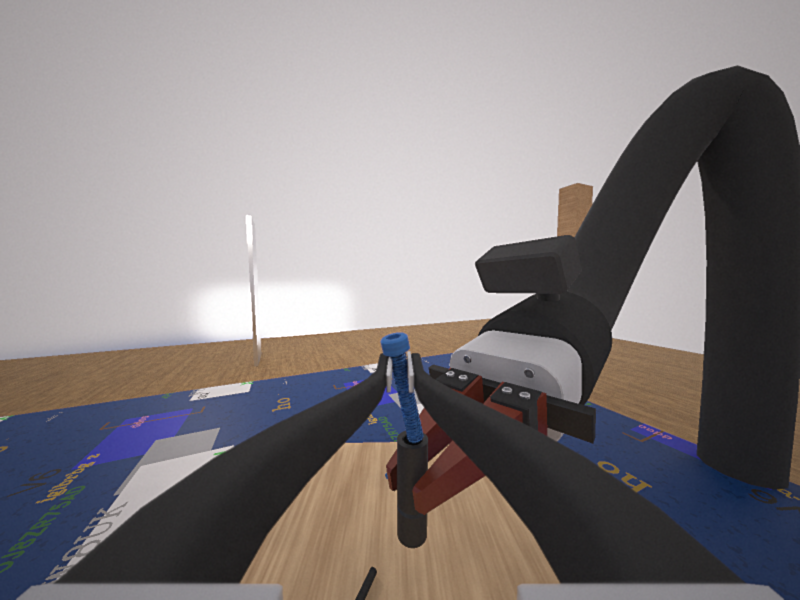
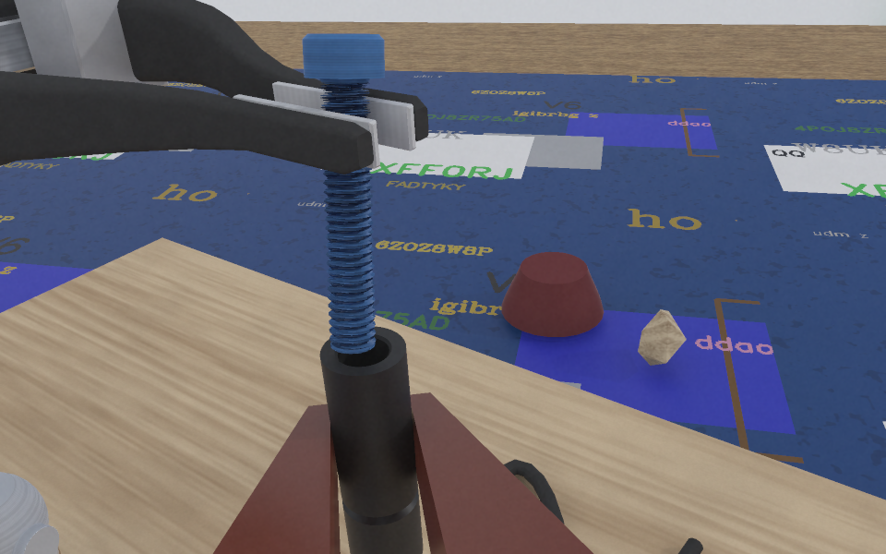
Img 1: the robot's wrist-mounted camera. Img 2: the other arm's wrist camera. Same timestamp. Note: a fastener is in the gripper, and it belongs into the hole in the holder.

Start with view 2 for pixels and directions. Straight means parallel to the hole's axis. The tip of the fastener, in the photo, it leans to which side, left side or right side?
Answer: left
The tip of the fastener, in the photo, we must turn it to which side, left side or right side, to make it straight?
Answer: right
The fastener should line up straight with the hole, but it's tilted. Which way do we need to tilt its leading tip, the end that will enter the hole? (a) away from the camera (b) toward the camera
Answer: a
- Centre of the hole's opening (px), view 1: (412,438)
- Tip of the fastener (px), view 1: (415,437)
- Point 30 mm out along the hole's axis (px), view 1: (412,357)
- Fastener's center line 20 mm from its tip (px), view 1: (404,386)
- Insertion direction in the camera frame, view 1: [0.00, 1.00, 0.09]
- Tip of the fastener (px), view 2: (352,345)
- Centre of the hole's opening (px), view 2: (363,349)
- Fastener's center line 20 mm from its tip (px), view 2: (348,192)
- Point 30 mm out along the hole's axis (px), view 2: (336,126)
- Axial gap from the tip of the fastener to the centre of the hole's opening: 1.0 mm
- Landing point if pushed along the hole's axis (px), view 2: (353,352)
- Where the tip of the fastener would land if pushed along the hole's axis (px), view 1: (415,439)
